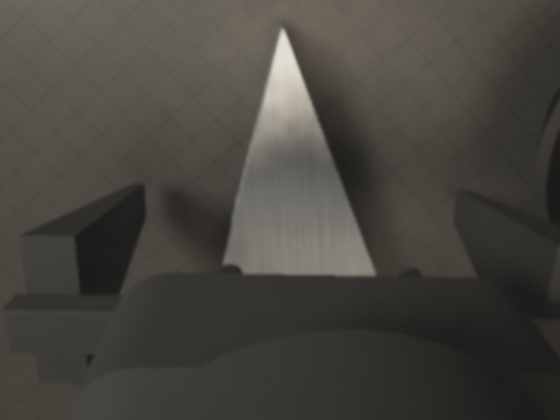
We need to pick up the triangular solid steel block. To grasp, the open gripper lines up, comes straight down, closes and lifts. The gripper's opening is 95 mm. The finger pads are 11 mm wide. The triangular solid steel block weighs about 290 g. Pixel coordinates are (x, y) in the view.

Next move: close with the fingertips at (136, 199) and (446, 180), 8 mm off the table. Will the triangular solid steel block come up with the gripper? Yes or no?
Yes
